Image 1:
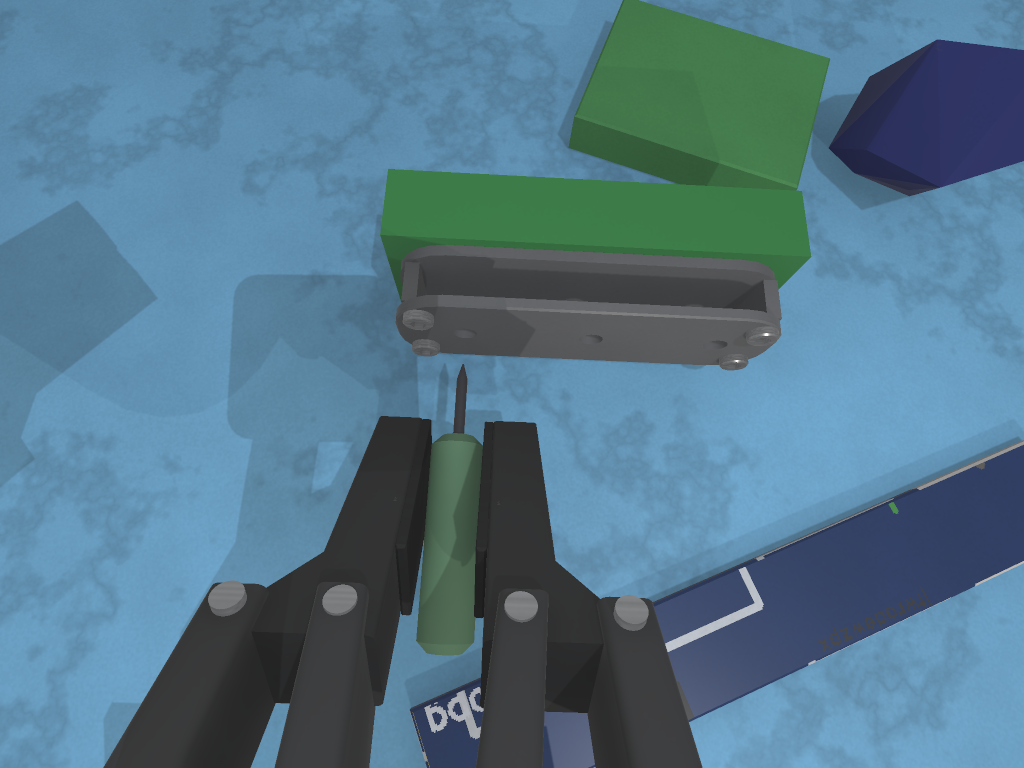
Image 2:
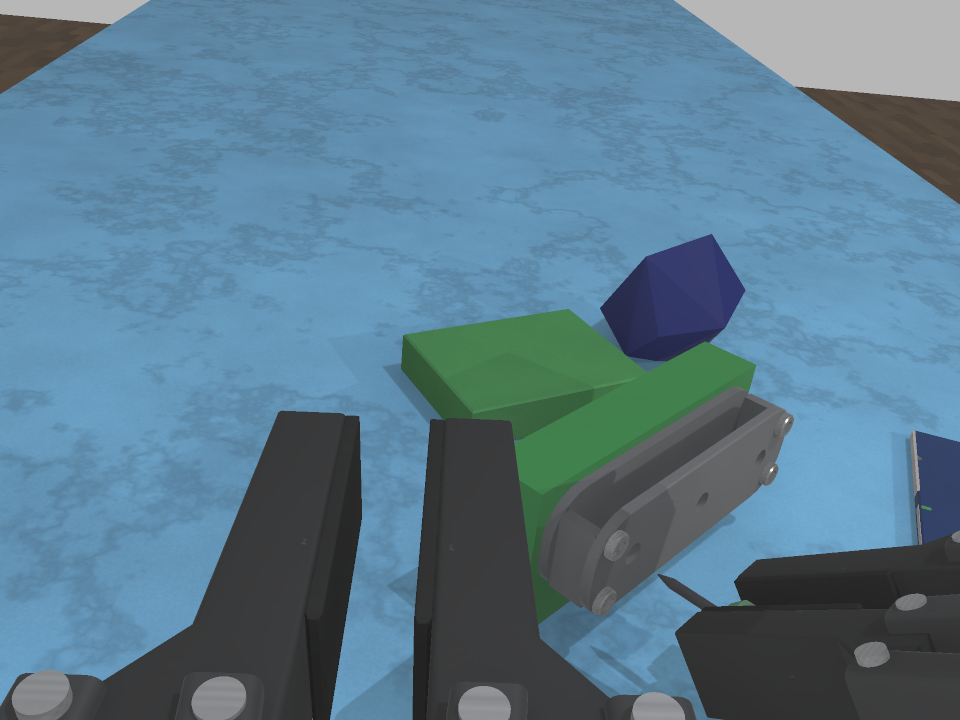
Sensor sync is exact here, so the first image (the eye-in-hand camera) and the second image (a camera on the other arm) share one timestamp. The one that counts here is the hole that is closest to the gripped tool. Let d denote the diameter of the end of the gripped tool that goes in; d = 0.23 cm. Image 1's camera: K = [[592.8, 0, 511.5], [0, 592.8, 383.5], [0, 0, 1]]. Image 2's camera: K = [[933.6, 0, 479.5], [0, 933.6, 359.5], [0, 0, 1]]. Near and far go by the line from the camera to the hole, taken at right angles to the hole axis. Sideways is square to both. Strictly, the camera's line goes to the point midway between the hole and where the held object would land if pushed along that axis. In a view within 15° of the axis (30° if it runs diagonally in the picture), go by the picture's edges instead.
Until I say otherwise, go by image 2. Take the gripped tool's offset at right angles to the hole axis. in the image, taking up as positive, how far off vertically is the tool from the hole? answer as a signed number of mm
-0.9 mm

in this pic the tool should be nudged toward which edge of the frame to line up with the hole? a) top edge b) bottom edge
a

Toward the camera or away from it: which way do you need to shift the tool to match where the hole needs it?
Toward

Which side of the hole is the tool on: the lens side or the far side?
the far side
